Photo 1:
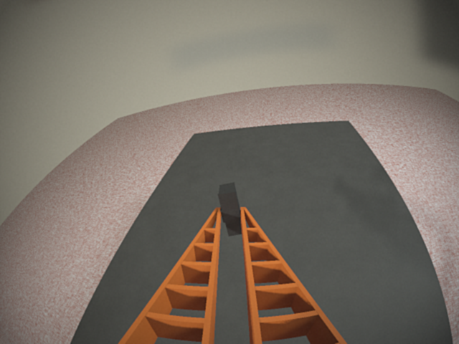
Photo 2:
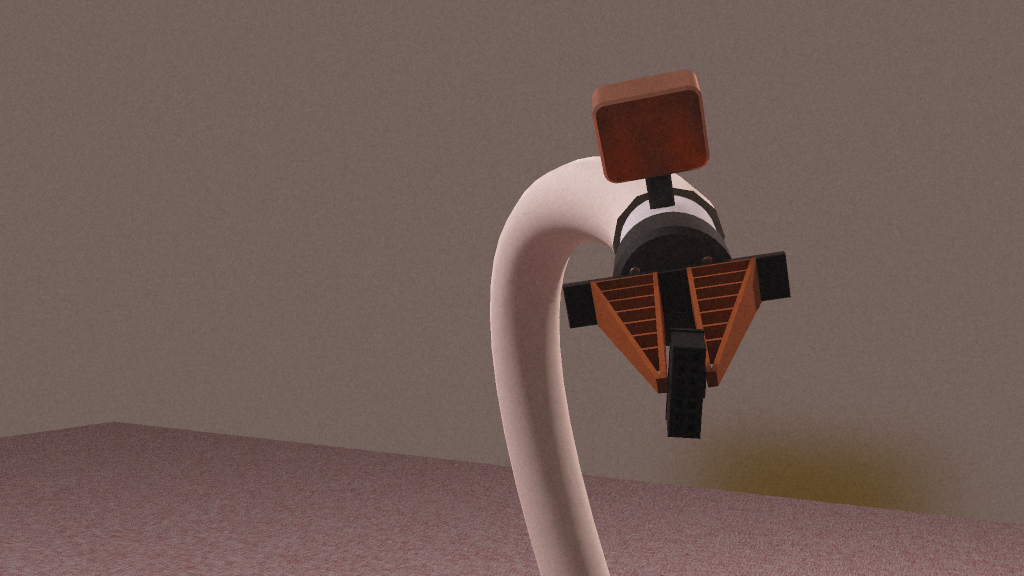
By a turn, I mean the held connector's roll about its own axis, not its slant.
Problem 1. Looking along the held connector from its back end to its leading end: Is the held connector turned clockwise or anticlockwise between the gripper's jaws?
anticlockwise

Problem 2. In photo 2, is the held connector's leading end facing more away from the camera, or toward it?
toward
